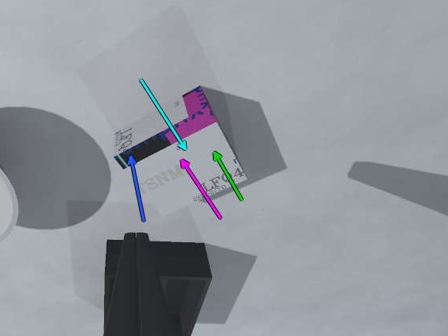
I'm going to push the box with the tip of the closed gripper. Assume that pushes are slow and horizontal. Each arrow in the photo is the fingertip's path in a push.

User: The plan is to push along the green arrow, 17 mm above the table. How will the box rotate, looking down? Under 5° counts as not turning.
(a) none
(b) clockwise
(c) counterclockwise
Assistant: c
